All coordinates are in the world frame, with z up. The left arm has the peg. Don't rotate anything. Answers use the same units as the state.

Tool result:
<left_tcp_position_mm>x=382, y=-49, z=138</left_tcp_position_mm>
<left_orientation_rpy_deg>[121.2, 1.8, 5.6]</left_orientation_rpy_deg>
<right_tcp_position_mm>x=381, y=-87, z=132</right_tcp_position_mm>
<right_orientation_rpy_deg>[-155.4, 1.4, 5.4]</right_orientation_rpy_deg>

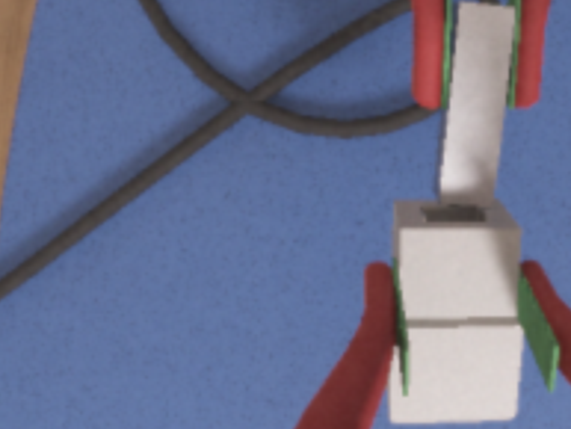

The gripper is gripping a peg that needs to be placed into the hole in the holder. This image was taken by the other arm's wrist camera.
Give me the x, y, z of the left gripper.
x=382, y=-49, z=138

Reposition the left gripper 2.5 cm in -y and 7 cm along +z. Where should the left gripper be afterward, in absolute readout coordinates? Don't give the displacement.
x=382, y=-74, z=208
